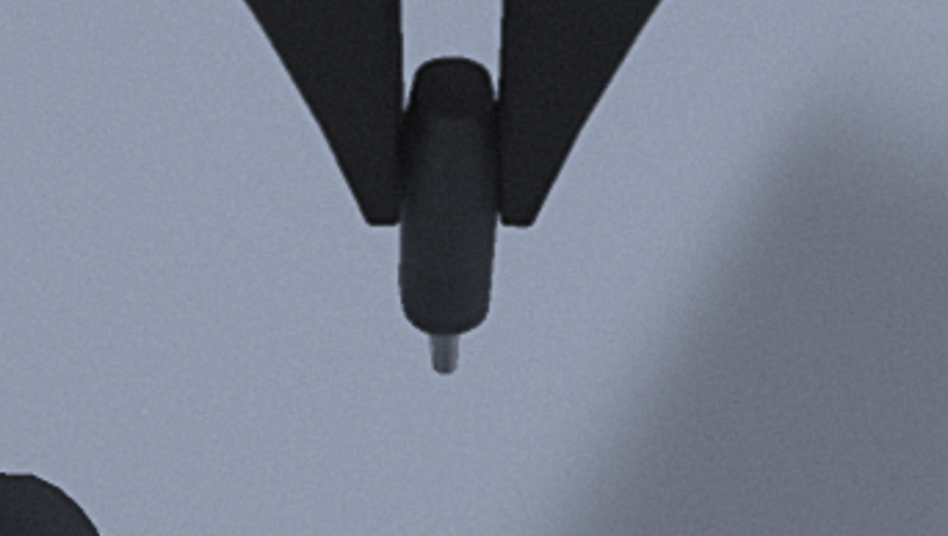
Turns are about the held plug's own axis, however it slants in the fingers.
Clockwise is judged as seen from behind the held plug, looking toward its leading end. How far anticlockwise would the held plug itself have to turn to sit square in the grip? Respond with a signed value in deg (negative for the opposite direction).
-9
